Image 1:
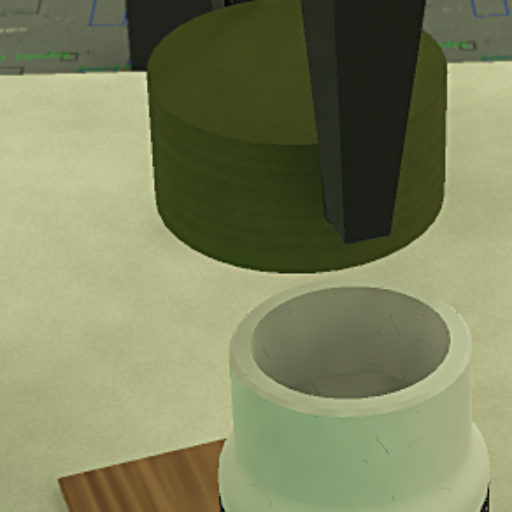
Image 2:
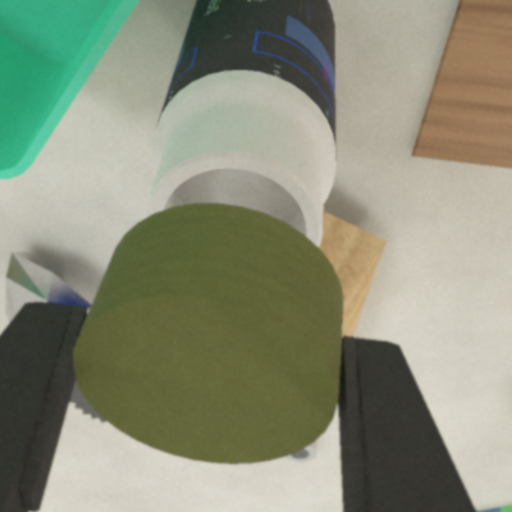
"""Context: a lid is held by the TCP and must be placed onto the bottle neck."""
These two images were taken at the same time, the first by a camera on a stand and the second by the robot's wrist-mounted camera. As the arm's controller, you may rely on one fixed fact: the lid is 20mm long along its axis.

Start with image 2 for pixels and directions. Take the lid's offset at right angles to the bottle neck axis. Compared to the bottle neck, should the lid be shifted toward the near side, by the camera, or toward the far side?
Toward the far side, 6.4 mm.
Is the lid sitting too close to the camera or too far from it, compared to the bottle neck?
Too close
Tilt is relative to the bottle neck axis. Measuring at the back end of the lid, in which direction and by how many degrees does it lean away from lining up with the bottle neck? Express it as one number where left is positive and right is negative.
+3°
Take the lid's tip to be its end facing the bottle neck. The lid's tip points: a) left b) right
b
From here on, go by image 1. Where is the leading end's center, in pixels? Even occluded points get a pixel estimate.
[300, 191]
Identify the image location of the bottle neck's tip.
[350, 340]
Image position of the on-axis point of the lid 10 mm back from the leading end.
[299, 128]
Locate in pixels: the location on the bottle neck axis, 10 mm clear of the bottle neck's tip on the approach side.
[349, 281]
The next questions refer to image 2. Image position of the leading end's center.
[225, 299]
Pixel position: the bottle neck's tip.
[234, 231]
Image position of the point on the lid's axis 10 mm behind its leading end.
[215, 344]
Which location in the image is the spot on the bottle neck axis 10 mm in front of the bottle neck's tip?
[229, 265]
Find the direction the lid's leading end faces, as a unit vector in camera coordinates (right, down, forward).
[0.13, -0.76, 0.64]
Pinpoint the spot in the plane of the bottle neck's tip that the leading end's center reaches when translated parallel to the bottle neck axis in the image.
[239, 205]
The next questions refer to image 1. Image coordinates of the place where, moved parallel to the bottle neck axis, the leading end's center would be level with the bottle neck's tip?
[307, 347]
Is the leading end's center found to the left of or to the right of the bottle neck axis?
left
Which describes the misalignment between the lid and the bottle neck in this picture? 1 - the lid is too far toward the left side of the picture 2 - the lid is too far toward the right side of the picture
1
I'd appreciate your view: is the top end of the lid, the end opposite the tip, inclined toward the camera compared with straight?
Yes
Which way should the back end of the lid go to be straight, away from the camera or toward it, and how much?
Away from the camera, 3 degrees.
